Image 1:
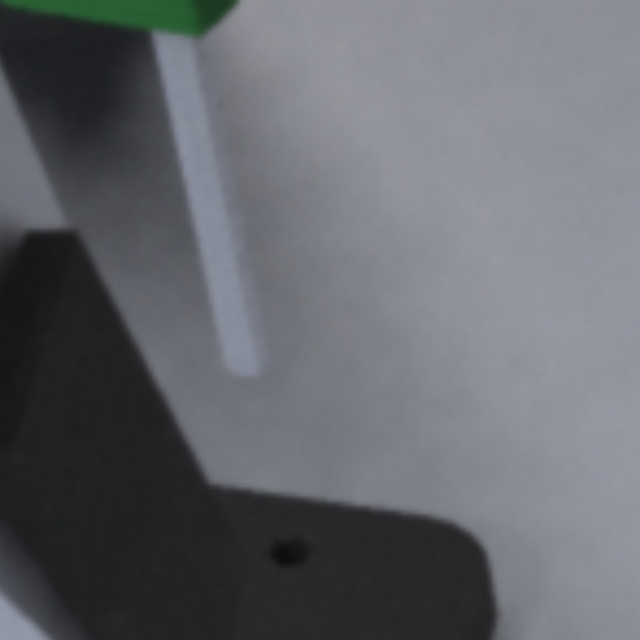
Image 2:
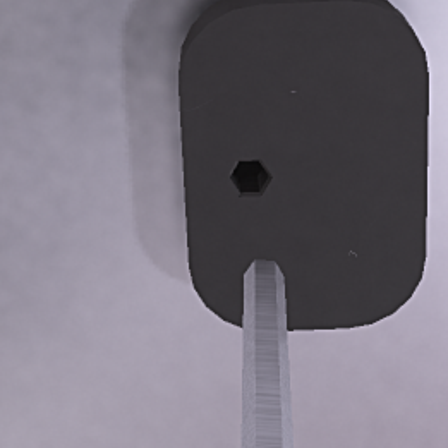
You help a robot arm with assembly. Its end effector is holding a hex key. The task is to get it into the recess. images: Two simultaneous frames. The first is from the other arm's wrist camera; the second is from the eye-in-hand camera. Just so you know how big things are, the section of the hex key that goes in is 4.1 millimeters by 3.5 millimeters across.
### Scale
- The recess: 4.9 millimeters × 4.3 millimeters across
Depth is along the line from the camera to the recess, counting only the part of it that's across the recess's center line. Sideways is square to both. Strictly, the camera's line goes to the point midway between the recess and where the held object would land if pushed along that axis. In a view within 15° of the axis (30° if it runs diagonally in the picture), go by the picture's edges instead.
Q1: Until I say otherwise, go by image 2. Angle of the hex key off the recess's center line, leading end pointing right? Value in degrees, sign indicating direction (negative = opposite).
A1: 3
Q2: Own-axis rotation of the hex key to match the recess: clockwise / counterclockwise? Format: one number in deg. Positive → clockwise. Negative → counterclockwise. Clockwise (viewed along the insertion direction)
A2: -5
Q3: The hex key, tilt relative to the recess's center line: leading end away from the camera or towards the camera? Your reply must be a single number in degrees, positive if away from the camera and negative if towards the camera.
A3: 2
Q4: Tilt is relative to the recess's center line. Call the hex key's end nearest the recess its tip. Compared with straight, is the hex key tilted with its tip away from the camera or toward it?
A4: It's tilted with its tip away from the camera.
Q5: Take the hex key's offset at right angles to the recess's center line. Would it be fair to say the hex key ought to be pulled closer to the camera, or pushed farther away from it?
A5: pushed
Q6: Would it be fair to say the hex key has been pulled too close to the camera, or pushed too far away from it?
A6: pulled
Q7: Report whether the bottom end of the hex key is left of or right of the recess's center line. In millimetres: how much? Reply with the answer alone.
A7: Right, 0.2 mm
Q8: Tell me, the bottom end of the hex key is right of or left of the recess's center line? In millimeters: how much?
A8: Right, 0.2 mm
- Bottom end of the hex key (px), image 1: [248, 367]
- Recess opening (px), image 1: [292, 549]
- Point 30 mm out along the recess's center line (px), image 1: [229, 321]
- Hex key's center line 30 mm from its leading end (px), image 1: [187, 77]
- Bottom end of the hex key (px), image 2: [263, 274]
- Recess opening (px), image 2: [249, 178]
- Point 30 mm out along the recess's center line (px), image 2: [266, 308]
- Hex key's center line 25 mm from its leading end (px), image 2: [267, 428]
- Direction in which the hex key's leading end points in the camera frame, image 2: [0.07, -0.28, 0.96]
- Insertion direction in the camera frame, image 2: [0.01, -0.30, 0.95]
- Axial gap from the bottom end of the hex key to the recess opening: 24.8 mm
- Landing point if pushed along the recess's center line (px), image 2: [250, 172]
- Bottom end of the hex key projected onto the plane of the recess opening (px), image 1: [298, 551]
